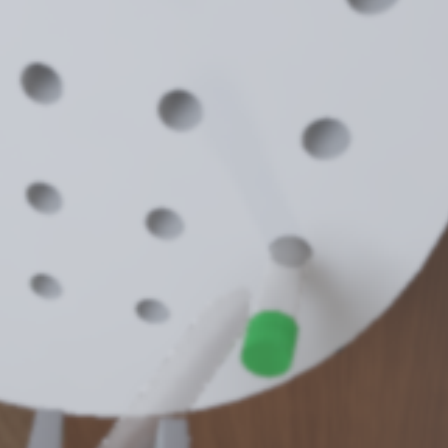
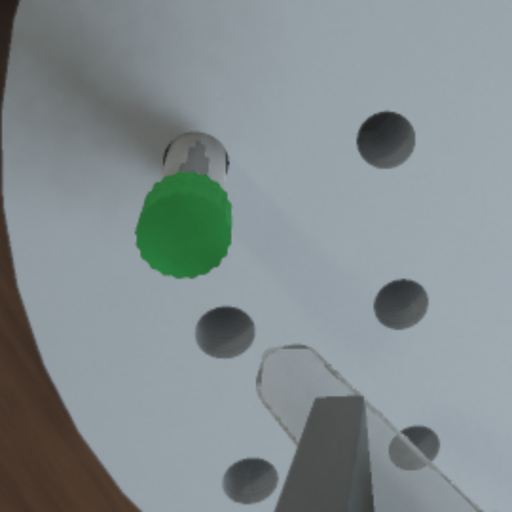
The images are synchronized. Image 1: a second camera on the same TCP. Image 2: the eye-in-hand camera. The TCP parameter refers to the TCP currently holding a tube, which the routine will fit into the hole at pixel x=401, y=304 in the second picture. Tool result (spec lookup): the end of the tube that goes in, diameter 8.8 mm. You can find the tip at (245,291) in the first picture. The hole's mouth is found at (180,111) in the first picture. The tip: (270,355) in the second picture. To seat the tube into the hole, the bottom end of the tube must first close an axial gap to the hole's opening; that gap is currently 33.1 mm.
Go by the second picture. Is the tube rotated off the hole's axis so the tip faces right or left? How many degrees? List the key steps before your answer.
Tip at (270,355)
30 mm back along its center line: (365,460)
If it were straight, that would be at (280,498)
The difference has a component of 91.5 px right
At about 10.32 px/mm, that's 91.5 / 10.32 = 8.9 mm
Its tail end leans asin(8.9 / 30) = 17° that way, so its tip points left
So: 17 degrees left

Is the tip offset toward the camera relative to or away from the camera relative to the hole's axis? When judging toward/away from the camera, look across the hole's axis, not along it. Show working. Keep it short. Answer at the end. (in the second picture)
The second picture: tip at (270,355), hole at (401,304)
The first picture: tip at (245,291), hole at (180,111)
Let g be the gap along the axis, d the offset away from the second picture's camera, and s the offset to the right in the second picture
s ≈ -20.4 mm
In the second picture it looks -0.4 mm out along the axis: 0.45 g + 0.88 d + 0.13 s = -0.4
In the first picture it looks 25.2 mm out along the axis: 0.58 g - 0.77 d + 0.25 s = 25.2
Solving: g = 33.1 mm, d = -14.4 mm
So: toward

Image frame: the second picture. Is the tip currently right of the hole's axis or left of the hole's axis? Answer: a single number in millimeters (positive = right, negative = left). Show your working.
Tip at (270,355), hole at (401,304)
Gap along the axis ≈ 33.1 mm
Pushed straight in, it lands at (263,260)
Its miss has a component of 122.4 px left
Scale that way ≈ 6.0 px/mm
Offset = 122.4 / 6.0 = 20.4 mm
So: -20.4

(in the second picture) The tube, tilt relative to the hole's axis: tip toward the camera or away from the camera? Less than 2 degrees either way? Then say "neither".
neither

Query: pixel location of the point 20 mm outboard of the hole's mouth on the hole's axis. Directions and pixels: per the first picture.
(156,173)

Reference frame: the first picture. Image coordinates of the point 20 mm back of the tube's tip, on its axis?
(193,361)

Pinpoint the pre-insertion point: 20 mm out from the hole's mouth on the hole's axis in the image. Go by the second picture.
(423,358)

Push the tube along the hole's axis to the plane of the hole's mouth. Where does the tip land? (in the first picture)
(273,180)

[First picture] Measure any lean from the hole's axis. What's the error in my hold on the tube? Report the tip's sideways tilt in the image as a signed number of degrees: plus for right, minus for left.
17°

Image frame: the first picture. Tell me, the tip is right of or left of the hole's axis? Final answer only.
right

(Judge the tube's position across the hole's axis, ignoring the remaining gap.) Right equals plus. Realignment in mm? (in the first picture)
-22.9 mm

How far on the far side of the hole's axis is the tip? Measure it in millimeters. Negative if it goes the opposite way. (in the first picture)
9.9

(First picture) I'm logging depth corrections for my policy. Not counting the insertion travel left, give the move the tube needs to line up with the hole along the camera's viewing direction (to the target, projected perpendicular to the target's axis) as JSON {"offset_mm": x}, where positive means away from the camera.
{"offset_mm": -9.9}
